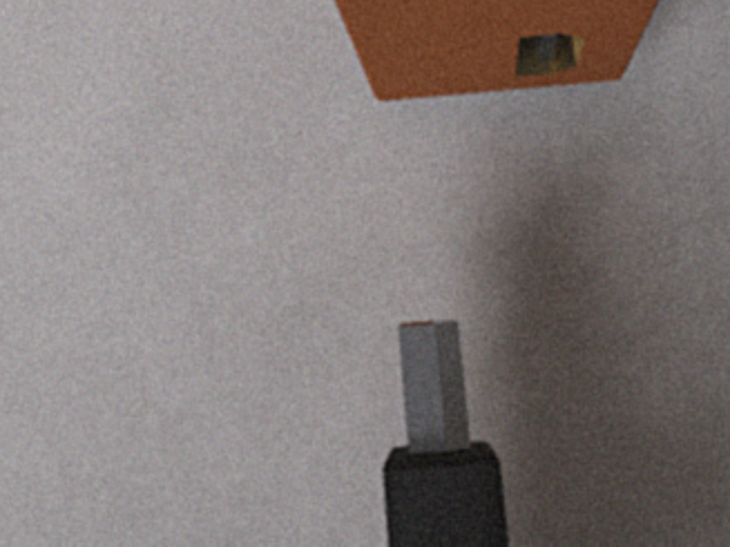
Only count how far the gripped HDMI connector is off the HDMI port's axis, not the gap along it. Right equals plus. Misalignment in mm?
-12.0 mm
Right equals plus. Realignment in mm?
12.0 mm
